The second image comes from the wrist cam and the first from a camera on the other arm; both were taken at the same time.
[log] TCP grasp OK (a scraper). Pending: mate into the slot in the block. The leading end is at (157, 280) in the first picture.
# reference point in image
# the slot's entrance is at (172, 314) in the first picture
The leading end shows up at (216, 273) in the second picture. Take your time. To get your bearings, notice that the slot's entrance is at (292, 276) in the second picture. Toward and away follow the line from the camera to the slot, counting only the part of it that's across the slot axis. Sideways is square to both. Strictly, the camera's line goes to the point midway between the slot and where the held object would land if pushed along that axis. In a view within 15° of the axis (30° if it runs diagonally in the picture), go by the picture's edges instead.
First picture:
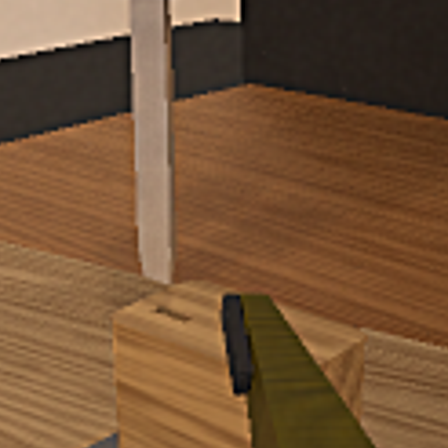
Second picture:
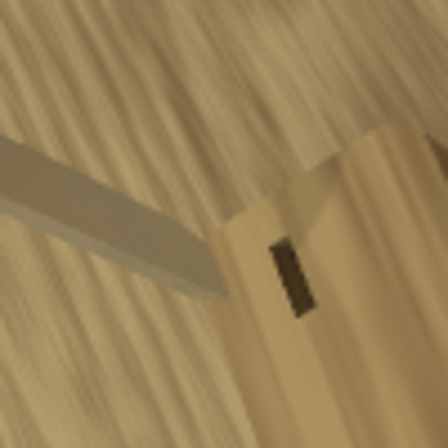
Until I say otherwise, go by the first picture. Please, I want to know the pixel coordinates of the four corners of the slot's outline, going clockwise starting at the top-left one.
(151, 310), (159, 306), (193, 318), (185, 322)
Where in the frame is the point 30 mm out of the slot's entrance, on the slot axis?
(168, 206)
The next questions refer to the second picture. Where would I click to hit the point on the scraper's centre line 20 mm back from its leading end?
(131, 234)
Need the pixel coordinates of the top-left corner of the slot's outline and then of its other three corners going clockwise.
(268, 246), (288, 234), (317, 307), (296, 318)
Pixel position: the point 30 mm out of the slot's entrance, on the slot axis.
(168, 213)
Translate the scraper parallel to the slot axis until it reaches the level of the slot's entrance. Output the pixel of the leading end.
(261, 295)
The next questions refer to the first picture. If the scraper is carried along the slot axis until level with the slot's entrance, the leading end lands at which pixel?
(159, 320)
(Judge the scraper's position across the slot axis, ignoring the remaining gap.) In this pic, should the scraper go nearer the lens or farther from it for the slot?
Farther
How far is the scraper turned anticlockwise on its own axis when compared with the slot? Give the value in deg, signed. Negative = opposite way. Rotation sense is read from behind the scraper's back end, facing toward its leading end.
1
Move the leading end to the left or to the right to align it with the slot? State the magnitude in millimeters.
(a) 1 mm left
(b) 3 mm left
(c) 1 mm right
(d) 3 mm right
d
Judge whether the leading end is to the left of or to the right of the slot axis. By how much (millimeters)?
3 mm left
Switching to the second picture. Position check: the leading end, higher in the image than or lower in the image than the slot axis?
Lower
